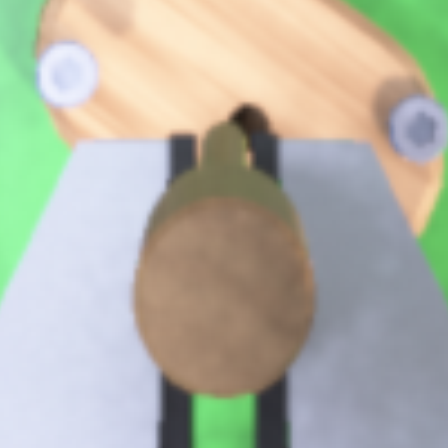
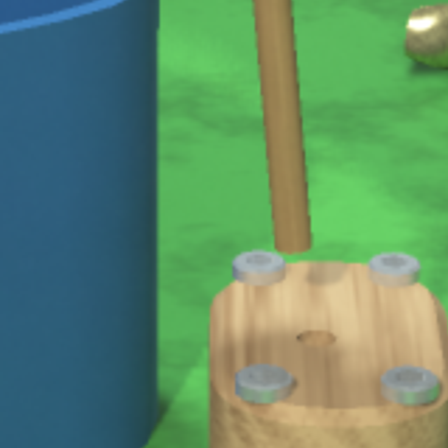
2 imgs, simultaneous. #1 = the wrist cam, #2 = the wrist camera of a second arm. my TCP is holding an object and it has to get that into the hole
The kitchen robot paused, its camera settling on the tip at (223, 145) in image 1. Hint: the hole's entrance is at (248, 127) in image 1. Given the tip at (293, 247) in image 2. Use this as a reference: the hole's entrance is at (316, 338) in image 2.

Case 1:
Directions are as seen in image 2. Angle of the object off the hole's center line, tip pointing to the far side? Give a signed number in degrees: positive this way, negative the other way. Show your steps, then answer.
Tip at (293, 247)
20 mm back along its center line: (277, 66)
If it were straight, that would be at (297, 68)
The difference has a component of 2.4 px to the far side
At about 3.26 px/mm, that's 2.4 / 3.26 = 0.7 mm
Its tail end leans asin(0.7 / 20) = 2° that way, so its tip points to the near side
Answer: -2
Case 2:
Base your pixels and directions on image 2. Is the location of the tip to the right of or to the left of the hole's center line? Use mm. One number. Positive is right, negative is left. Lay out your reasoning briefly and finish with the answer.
Tip at (293, 247), hole at (316, 338)
Gap along the axis ≈ 9.6 mm
Pushed straight in, it lands at (291, 329)
Its miss has a component of 25.2 px left
Scale that way ≈ 9.37 px/mm
Offset = 25.2 / 9.37 = 2.7 mm
Answer: -2.7
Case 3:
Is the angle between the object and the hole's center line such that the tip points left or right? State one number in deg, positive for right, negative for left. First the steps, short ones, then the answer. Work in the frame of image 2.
Tip at (293, 247)
20 mm back along its center line: (277, 66)
If it were straight, that would be at (297, 68)
The difference has a component of 19.9 px left
At about 9.72 px/mm, that's 19.9 / 9.72 = 2.0 mm
Its tail end leans asin(2.0 / 20) = 6° that way, so its tip points right
Answer: 6
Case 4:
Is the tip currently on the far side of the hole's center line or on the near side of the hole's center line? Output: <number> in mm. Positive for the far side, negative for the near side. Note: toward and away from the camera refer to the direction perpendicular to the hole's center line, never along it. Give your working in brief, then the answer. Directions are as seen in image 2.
Tip at (293, 247), hole at (316, 338)
Gap along the axis ≈ 9.6 mm
Pushed straight in, it lands at (291, 329)
Its miss has a component of 7.5 px to the far side
Scale that way ≈ 3.85 px/mm
Offset = 7.5 / 3.85 = 1.9 mm
Answer: 1.9
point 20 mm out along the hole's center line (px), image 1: (272, 141)
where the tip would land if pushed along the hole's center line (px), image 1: (214, 138)
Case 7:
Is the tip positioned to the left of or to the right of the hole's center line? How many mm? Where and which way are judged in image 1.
3.2 mm left
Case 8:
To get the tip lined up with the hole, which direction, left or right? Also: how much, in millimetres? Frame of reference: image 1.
3.2 mm right
